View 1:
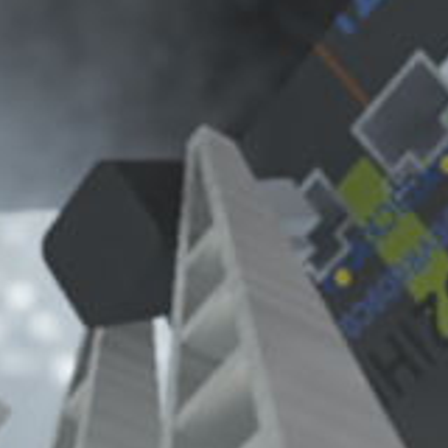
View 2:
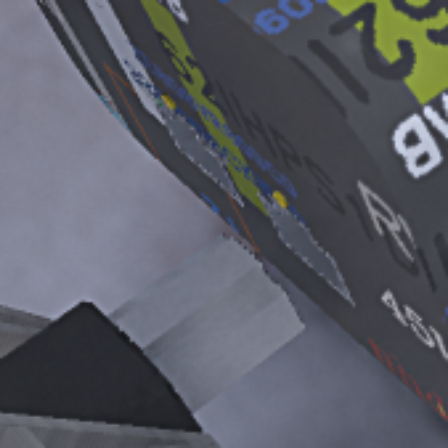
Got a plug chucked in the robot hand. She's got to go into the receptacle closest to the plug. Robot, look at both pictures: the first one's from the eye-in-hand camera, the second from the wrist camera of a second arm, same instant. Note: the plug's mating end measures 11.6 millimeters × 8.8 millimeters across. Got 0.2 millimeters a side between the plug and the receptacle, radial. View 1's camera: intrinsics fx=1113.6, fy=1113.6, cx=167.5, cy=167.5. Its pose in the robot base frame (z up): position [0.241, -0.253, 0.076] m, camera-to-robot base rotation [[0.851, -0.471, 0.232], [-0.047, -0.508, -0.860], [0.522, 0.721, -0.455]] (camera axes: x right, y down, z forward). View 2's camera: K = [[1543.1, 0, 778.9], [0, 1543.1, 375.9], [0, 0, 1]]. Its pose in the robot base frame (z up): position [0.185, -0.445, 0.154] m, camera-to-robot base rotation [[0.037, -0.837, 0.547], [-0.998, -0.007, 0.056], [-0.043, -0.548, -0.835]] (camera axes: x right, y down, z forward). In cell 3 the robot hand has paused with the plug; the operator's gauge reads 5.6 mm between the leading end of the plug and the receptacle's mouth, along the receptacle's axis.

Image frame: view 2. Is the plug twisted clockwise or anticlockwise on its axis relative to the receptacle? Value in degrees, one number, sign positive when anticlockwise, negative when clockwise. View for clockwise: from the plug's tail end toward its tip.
0
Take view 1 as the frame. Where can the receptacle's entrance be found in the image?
(305, 227)
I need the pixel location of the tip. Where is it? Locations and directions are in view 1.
(280, 229)
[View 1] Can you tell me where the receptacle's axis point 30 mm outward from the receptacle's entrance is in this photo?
(150, 241)
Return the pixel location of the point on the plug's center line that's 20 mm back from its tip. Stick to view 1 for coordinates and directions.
(175, 238)
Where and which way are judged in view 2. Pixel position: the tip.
(265, 280)
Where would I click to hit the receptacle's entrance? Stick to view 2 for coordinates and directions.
(306, 249)
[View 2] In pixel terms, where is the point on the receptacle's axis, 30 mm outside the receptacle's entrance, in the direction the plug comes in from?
(68, 423)
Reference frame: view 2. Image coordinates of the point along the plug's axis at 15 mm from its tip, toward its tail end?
(147, 367)
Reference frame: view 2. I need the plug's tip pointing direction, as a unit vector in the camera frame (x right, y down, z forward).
[0.69, -0.62, 0.37]
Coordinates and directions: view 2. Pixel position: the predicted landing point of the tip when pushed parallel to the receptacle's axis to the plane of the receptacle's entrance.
(306, 249)
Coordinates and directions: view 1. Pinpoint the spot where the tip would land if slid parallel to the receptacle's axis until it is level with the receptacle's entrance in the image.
(305, 227)
